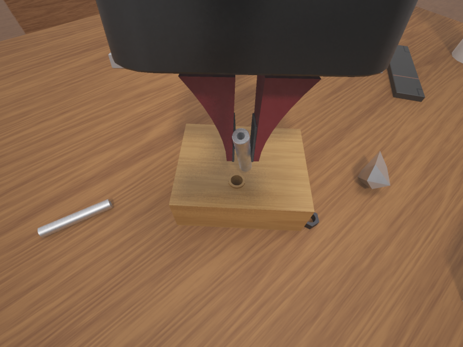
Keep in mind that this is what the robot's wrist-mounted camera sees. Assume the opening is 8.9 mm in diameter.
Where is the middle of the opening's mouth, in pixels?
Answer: (236, 180)

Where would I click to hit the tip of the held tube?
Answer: (245, 165)

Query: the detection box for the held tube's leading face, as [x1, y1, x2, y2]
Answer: [239, 159, 251, 171]

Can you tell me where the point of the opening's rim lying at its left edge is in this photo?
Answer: (230, 179)

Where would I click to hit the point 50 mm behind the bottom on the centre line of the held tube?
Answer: (241, 137)

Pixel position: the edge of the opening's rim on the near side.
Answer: (236, 185)

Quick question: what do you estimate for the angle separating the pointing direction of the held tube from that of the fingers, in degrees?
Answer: 34.0°

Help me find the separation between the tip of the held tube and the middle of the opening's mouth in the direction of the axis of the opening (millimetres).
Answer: 13.7 mm

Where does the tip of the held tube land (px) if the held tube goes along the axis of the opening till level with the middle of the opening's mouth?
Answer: (244, 176)

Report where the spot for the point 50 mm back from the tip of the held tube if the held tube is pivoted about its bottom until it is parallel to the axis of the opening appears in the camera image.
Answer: (253, 108)

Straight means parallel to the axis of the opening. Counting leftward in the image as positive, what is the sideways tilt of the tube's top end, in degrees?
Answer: 5.2°

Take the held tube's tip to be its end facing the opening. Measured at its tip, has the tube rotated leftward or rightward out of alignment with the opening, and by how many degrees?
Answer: Rightward, 5.2°

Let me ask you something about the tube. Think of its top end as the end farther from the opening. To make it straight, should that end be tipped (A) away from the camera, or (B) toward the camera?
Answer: A

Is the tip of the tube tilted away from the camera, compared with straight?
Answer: Yes

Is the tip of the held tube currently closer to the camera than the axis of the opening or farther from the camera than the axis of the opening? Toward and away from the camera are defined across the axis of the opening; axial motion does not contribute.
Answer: Farther

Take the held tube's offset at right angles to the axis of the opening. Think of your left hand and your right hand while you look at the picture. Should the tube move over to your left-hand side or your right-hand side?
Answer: It should move over to the left-hand side.

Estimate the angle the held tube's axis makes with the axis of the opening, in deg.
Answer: 21.5°
